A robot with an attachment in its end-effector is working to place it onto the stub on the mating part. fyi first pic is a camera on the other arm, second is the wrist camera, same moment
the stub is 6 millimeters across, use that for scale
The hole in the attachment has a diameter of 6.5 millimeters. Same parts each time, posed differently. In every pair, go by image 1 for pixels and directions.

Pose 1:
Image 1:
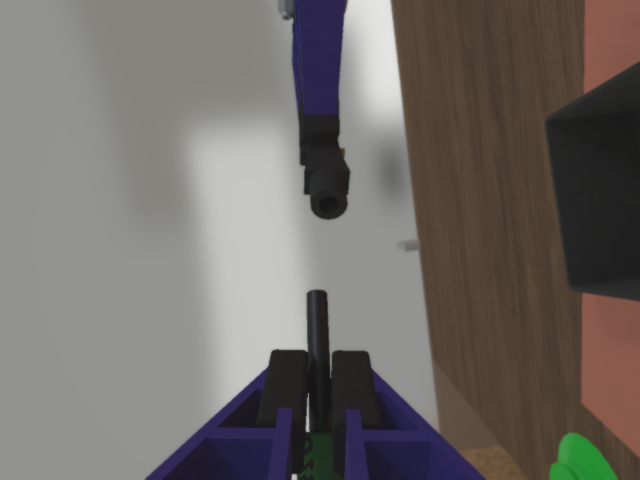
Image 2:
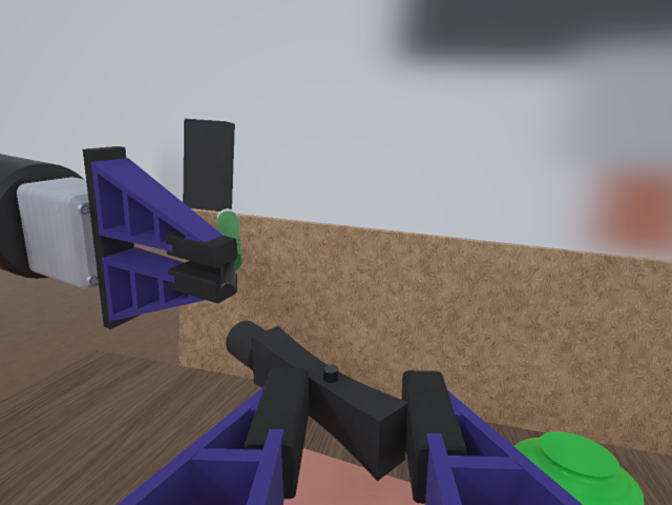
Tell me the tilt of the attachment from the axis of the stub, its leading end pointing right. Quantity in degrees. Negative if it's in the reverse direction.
2

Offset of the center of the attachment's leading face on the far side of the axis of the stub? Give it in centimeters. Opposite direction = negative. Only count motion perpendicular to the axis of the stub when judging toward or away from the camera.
0.44

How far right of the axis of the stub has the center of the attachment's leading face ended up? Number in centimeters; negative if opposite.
0.47

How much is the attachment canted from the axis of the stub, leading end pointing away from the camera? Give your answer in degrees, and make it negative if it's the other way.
-29

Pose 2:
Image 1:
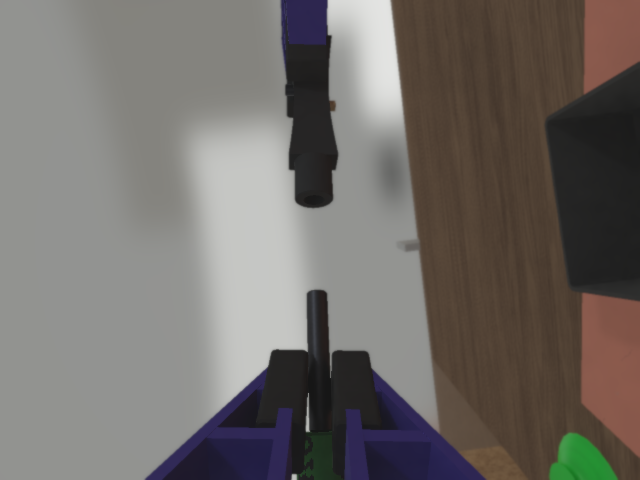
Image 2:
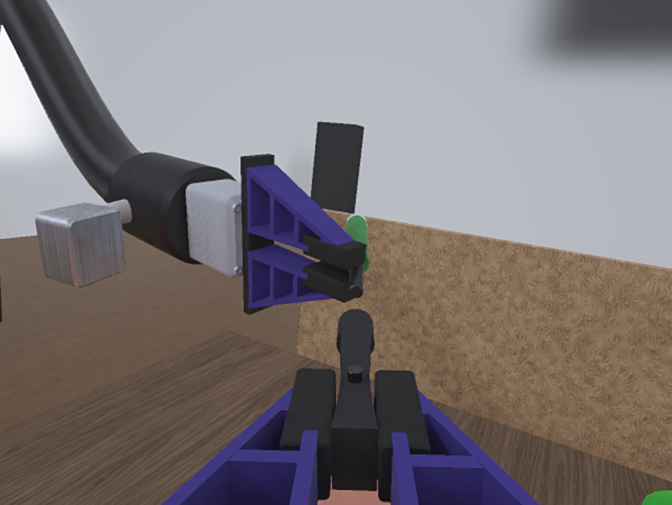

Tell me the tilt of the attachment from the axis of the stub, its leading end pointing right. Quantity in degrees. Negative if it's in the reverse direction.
0

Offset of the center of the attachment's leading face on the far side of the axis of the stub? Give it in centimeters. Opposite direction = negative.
0.00

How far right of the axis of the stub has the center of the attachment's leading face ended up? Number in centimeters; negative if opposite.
0.00

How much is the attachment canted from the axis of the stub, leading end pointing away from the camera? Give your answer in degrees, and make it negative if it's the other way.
0

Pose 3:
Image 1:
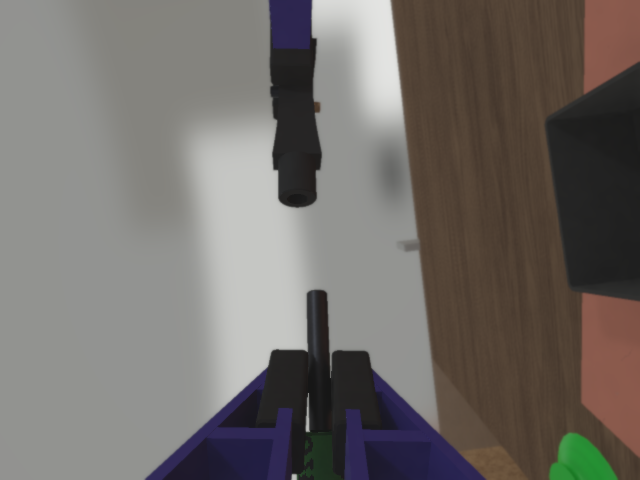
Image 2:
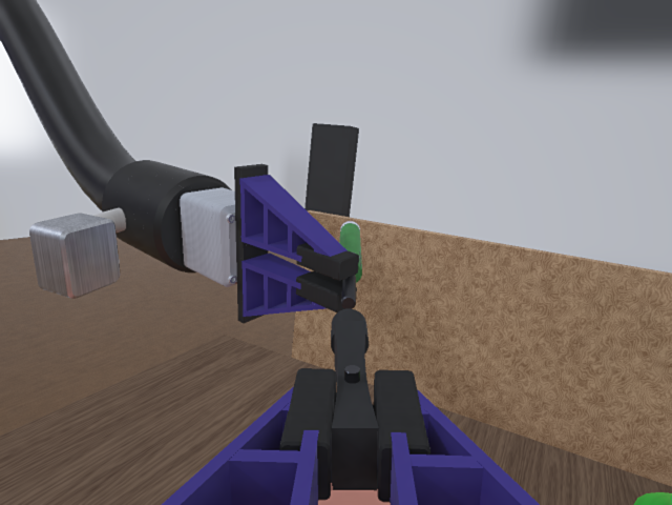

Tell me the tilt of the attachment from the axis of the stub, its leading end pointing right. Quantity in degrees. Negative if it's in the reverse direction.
0

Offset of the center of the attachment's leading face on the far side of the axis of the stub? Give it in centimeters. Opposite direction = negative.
0.01

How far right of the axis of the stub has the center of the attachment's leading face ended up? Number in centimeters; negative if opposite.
-0.51

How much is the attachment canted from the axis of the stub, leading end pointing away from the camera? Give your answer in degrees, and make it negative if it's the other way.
-2

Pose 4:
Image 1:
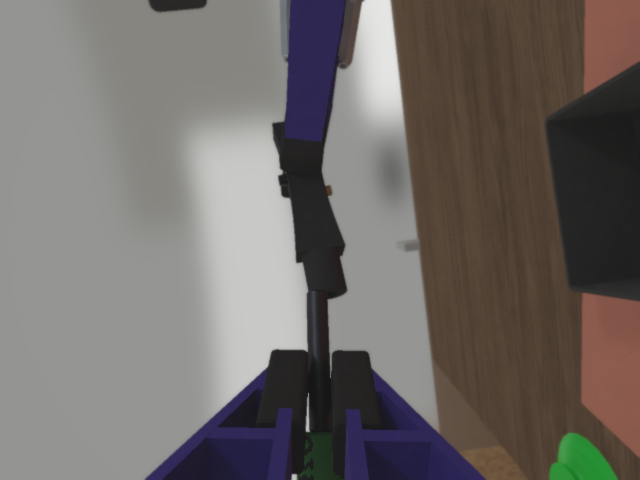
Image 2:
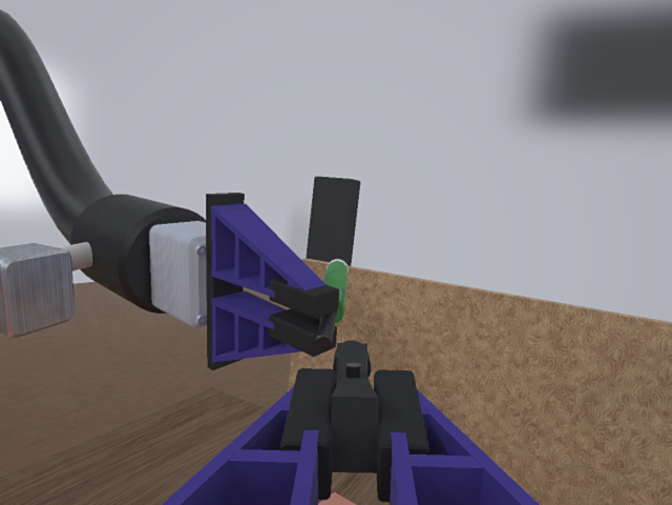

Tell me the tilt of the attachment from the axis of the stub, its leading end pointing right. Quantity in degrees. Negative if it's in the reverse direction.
9

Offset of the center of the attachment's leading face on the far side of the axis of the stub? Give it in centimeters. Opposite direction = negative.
1.01

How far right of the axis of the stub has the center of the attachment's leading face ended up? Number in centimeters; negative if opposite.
0.35

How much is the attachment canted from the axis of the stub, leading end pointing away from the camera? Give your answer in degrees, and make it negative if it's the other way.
-1
